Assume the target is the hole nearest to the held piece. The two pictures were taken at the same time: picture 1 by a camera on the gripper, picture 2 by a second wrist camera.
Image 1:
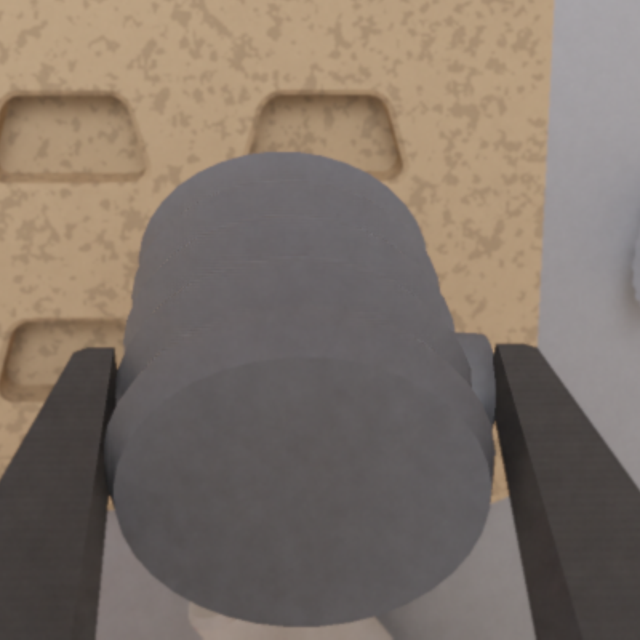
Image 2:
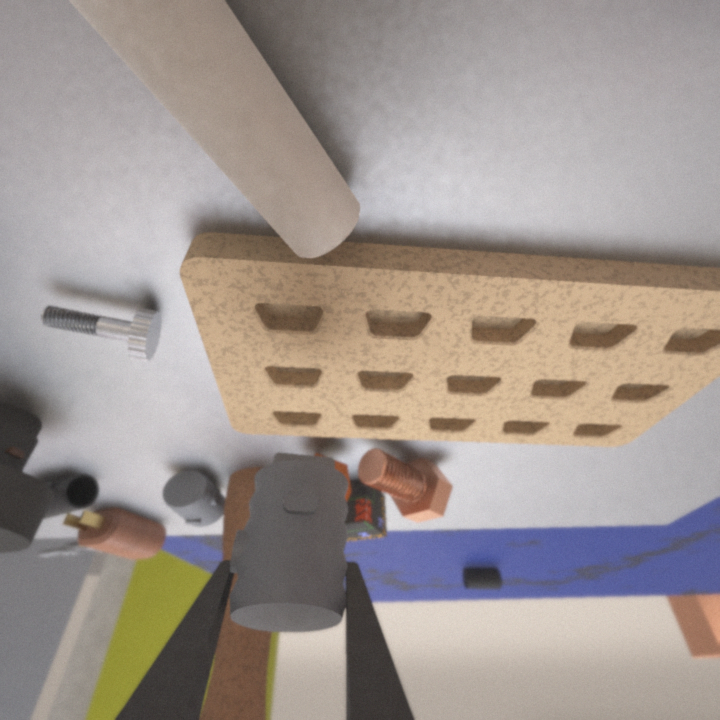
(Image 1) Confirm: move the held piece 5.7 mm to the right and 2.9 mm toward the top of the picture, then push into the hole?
Not yet. Tilt the held piece's back end 9° toward the top of the picture, pivoting on its tip. Roll it 5° anticlockwise, as seen from its back end. Then make that move, and slide it straight in.
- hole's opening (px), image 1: [325, 139]
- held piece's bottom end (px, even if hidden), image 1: [281, 237]
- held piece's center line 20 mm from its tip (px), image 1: [292, 360]
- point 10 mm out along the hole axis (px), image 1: [331, 157]
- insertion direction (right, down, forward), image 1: [-0.04, -0.20, 0.98]
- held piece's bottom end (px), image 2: [304, 463]
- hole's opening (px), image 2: [294, 377]
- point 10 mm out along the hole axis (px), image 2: [290, 405]
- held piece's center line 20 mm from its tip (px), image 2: [295, 540]
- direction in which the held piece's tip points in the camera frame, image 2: [-0.01, -0.66, 0.75]
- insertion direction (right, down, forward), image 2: [-0.01, -0.78, 0.63]
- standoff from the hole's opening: 29.3 mm
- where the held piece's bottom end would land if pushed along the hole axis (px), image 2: [312, 373]
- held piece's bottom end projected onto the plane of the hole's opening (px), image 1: [273, 166]
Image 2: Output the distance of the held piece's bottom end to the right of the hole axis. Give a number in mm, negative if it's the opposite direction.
+5.4
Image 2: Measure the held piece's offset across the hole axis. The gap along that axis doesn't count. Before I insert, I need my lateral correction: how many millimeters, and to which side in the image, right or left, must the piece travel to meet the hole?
5.4 mm, left
